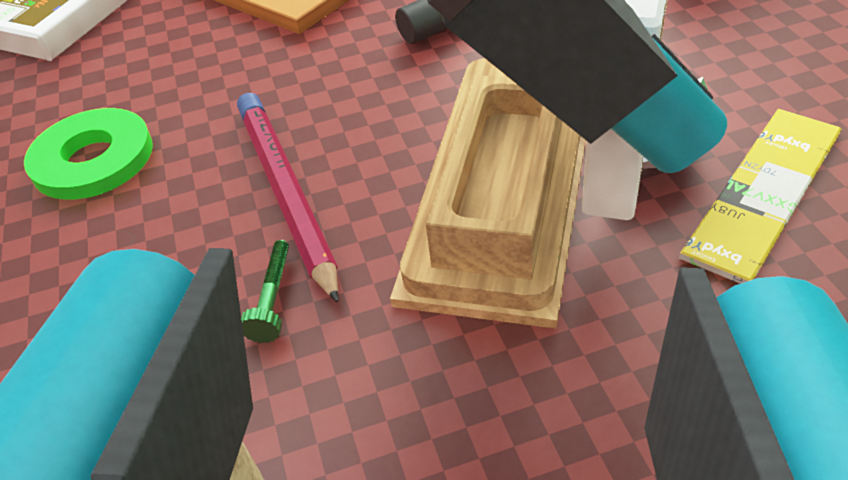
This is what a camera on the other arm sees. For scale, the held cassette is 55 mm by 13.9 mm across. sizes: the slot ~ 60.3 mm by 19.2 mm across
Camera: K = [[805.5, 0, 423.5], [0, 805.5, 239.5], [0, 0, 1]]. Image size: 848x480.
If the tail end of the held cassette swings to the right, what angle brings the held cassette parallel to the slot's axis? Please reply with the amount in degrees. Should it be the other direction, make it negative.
0

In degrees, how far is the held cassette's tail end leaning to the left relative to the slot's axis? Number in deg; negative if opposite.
0

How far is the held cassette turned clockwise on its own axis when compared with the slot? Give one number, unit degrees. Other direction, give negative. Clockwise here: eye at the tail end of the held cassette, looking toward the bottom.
3

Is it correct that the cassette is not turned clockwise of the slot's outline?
No

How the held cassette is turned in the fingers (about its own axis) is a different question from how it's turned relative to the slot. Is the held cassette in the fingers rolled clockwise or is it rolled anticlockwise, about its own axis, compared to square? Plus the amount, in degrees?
Clockwise, 27°

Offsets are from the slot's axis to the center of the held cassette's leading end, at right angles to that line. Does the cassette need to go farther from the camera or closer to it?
Farther from the camera, by 3.9 mm.

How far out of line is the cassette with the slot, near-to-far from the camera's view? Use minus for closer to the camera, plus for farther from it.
-3.9 mm

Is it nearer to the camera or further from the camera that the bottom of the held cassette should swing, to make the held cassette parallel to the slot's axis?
Nearer
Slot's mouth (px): [500, 146]
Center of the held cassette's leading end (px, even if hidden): [619, 151]
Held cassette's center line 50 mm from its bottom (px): [636, 0]
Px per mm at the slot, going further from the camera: 2.2
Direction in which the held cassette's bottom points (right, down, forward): [0.10, 0.65, 0.75]
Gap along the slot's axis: 2.0 mm
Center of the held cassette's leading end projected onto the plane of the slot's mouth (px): [618, 156]
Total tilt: 3°
